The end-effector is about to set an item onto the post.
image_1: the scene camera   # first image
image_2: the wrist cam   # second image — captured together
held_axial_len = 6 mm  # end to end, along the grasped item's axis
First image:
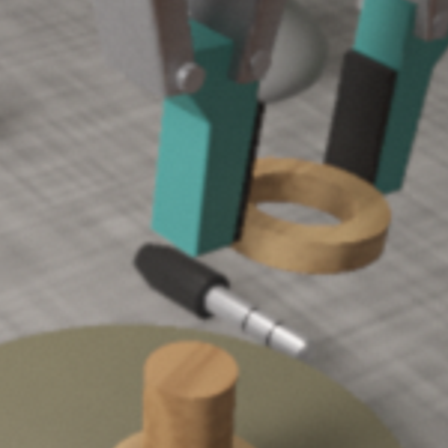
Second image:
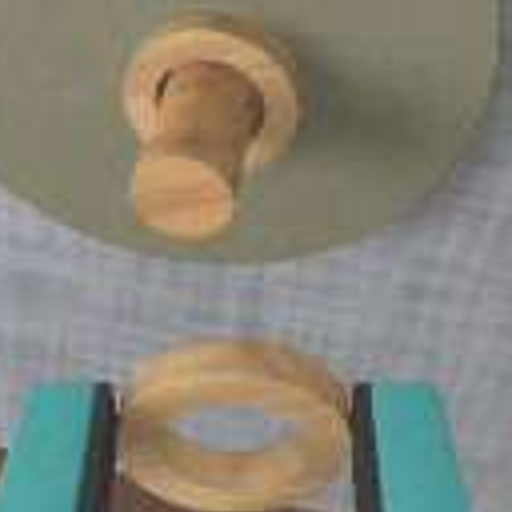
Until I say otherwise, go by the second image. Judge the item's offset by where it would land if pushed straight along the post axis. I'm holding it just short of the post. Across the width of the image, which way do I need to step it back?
To the left.
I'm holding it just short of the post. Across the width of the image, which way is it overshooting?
To the right.
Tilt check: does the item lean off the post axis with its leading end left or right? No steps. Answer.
Left
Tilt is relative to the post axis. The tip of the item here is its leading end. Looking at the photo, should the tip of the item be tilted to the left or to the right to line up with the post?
To the right.
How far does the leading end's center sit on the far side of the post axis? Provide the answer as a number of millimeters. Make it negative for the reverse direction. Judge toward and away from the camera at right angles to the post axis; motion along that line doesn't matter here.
8.4
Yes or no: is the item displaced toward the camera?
No
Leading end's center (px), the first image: [295, 229]
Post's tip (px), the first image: [191, 369]
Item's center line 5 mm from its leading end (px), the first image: [300, 204]
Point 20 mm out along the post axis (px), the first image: [195, 276]
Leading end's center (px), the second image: [234, 408]
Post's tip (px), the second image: [181, 198]
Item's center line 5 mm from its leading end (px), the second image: [234, 440]
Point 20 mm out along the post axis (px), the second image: [152, 291]
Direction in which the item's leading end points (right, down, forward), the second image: [0.00, -0.61, 0.80]
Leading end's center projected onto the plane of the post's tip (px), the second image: [263, 257]
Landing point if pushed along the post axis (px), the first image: [286, 368]
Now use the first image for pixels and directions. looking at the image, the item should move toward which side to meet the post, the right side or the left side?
the left side
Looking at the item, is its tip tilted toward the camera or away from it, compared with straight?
toward
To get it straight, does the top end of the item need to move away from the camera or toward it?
Toward
